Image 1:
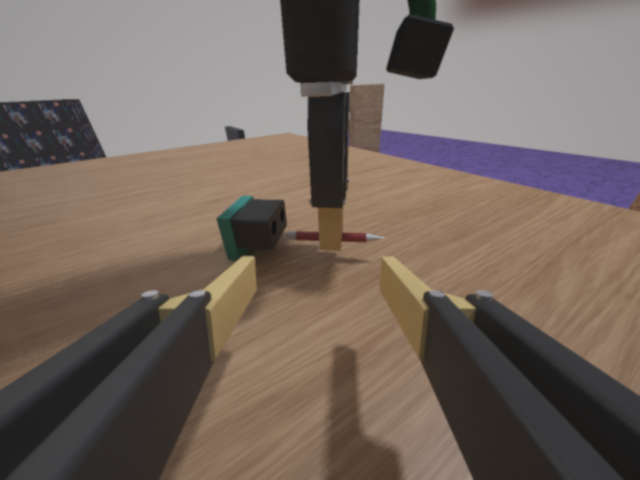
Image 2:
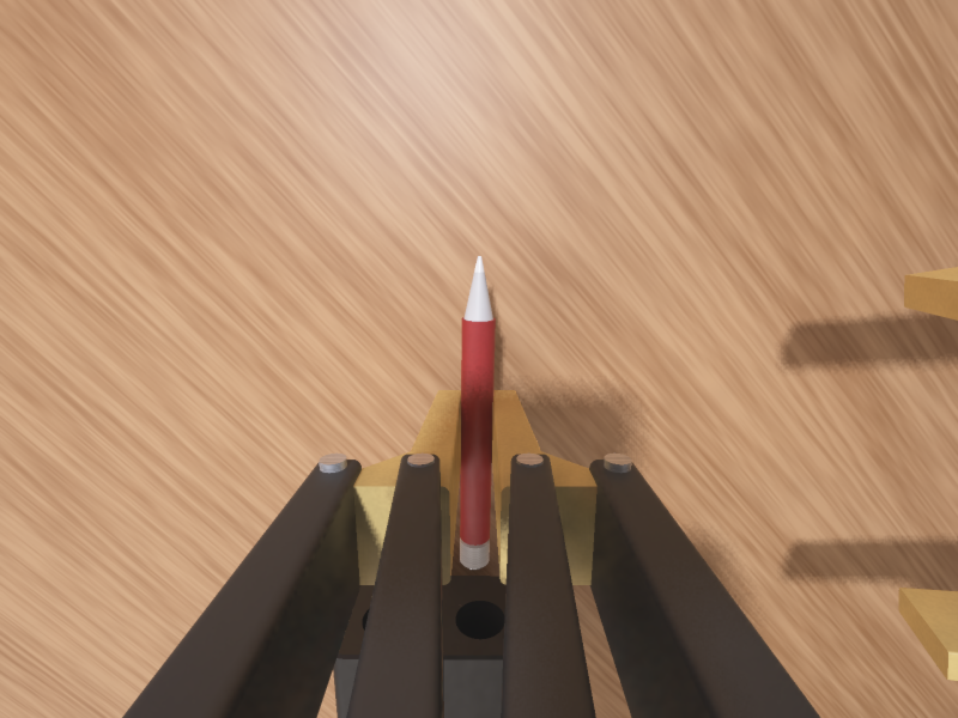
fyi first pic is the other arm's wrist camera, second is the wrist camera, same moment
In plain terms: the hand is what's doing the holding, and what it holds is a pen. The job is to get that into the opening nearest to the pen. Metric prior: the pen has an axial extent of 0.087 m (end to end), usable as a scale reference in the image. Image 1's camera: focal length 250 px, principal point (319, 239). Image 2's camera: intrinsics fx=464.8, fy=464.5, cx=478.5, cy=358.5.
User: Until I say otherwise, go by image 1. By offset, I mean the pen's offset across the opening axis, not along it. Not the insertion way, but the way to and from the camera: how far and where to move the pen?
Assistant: 5.9 mm closer to the camera
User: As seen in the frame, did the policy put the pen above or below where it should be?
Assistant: Below
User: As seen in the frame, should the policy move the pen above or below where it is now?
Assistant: Above
